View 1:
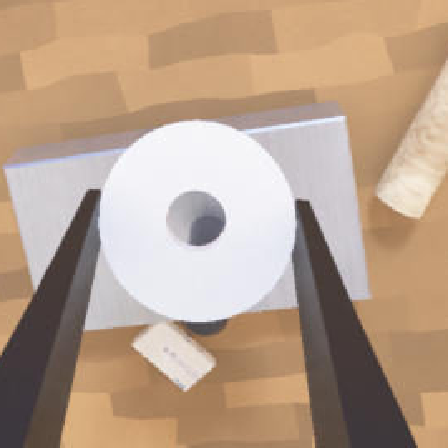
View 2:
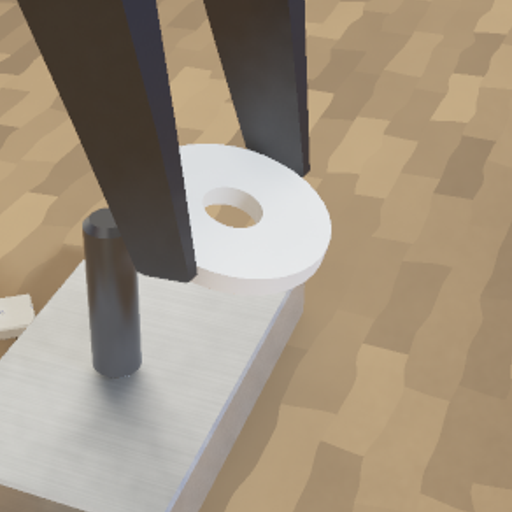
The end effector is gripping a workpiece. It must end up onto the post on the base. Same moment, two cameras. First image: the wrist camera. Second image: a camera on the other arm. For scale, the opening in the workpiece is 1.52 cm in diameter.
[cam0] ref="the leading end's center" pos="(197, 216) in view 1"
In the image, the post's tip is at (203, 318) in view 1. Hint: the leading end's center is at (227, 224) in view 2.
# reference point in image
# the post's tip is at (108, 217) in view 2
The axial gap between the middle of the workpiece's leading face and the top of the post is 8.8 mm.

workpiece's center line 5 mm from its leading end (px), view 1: (196, 220)
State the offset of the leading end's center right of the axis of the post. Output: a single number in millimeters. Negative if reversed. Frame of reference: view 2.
30.6
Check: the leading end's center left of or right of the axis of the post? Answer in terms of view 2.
right
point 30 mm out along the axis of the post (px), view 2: (102, 117)
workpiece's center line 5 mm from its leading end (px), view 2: (232, 209)
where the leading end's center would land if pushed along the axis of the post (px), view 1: (198, 201)
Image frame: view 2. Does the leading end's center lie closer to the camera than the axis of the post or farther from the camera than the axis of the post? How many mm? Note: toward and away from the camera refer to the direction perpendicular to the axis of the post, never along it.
18.7 mm closer
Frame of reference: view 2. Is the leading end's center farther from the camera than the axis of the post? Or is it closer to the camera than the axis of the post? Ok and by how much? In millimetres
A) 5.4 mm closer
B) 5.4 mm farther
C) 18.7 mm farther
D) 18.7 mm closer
D
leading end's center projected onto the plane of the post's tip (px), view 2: (227, 253)
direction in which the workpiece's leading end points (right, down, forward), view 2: [-0.17, 0.74, 0.65]
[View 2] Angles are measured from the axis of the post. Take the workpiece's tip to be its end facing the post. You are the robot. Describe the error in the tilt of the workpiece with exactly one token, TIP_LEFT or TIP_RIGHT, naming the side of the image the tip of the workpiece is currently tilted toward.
TIP_LEFT
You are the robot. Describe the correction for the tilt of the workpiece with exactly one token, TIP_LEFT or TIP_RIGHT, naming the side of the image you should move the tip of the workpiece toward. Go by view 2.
TIP_RIGHT
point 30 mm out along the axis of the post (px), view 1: (198, 395)
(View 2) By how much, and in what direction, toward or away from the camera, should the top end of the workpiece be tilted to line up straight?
9° away from the camera
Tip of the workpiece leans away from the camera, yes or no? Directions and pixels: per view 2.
Yes
